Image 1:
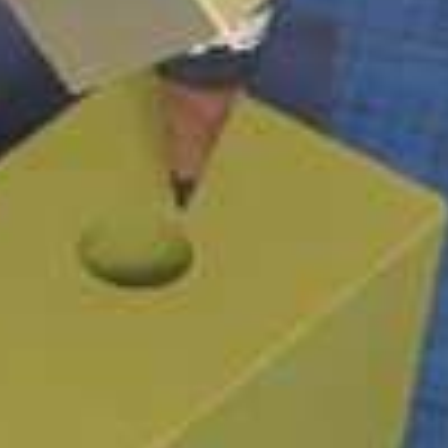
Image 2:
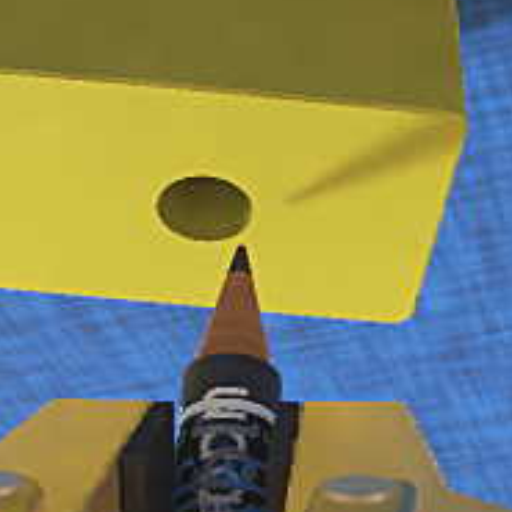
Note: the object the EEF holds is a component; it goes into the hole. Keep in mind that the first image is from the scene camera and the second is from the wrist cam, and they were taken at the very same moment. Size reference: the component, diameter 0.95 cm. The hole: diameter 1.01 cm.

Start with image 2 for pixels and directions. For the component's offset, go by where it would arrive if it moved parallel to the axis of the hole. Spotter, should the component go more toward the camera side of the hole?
Yes

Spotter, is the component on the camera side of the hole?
No

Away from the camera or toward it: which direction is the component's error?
Away from the camera.

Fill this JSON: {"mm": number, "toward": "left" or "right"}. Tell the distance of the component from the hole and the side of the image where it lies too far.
{"mm": 4.1, "toward": "right"}

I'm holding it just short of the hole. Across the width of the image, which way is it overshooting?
To the right.
